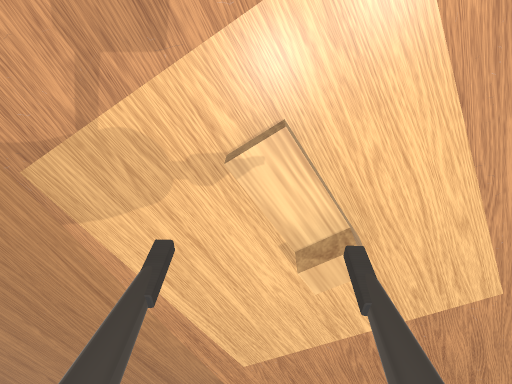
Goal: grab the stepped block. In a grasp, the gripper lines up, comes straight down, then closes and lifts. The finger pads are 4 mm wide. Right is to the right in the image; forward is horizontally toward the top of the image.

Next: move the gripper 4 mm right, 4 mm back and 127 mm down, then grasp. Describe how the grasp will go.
It slips out as the fingers close.

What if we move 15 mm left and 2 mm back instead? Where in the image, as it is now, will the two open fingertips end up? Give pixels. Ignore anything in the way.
(143, 248) and (310, 253)

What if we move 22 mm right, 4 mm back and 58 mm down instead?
(236, 184) and (358, 188)

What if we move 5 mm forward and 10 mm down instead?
(178, 221) and (340, 226)

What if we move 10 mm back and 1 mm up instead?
(177, 263) and (341, 268)

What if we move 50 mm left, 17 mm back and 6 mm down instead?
(82, 259) and (233, 264)

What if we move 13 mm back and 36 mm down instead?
(194, 218) and (326, 222)

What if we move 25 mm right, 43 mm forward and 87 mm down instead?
(242, 94) and (365, 97)
